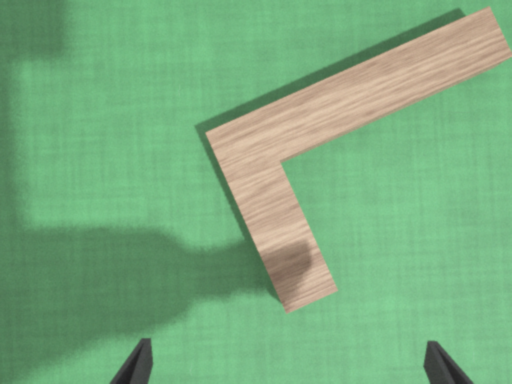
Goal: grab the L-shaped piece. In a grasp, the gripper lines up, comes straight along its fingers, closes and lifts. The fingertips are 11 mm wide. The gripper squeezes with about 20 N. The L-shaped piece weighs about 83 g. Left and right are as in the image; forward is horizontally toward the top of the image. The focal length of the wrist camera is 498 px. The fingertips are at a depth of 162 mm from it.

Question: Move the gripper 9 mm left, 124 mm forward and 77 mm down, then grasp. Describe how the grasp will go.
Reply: The fingers miss it, and close on air.

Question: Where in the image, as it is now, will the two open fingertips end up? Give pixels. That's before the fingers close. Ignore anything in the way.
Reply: (169, 52) and (351, 53)

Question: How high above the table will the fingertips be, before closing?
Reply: 30 mm

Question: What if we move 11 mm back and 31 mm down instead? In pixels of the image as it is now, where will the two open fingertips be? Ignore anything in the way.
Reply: (170, 357) and (400, 360)

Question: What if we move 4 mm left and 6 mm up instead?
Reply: (134, 356) and (417, 359)

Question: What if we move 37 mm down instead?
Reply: (172, 325) and (394, 327)

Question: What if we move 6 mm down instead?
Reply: (156, 347) and (419, 349)
